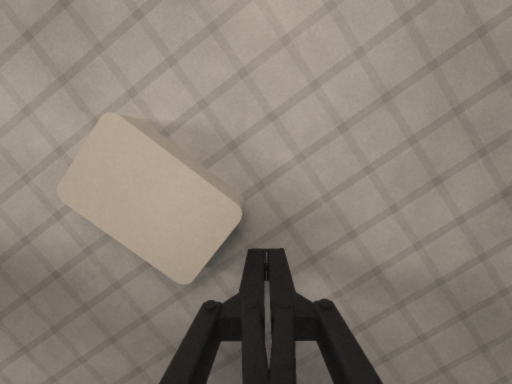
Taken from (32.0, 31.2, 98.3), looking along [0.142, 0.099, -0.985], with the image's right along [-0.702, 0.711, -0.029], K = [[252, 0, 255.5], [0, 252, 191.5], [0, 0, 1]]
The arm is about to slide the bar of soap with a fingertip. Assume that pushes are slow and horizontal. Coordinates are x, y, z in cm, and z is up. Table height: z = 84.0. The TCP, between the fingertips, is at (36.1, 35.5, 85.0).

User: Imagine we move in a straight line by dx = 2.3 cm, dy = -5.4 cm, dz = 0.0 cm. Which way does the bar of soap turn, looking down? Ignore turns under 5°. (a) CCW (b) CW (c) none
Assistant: b

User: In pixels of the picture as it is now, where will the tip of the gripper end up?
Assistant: (166, 218)

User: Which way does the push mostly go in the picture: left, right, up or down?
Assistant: left

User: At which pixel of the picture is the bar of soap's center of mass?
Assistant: (159, 198)

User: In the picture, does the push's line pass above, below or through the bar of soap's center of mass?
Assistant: Below it
